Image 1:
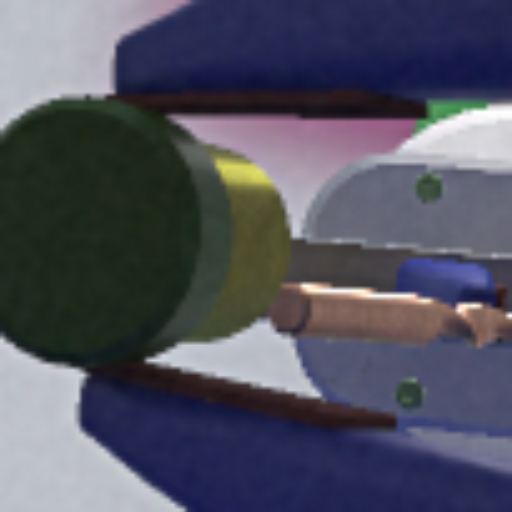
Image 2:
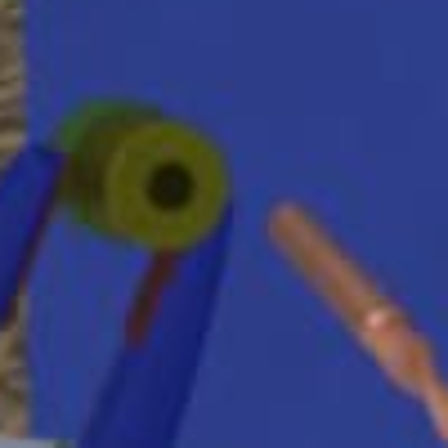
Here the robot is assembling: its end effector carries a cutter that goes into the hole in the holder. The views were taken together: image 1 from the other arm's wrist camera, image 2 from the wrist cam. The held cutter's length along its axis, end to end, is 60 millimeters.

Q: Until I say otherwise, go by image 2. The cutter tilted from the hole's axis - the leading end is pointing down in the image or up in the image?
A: up
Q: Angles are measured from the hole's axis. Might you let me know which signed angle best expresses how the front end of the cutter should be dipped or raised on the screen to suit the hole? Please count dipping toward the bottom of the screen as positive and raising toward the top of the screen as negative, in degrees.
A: +15°
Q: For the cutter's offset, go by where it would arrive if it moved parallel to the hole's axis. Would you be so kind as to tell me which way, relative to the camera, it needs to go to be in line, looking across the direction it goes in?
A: Toward the camera
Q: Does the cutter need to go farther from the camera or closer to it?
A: Closer to the camera, by 5 mm.
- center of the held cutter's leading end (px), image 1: [286, 309]
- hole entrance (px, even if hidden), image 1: [200, 244]
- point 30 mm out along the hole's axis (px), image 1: [315, 256]
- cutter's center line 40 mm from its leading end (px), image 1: [478, 326]
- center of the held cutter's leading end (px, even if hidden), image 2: [287, 222]
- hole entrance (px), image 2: [170, 187]
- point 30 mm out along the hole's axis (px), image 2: [272, 224]
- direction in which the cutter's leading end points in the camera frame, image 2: [-0.27, -0.56, 0.78]
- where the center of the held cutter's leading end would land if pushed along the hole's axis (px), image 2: [208, 194]
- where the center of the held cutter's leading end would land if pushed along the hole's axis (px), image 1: [193, 307]
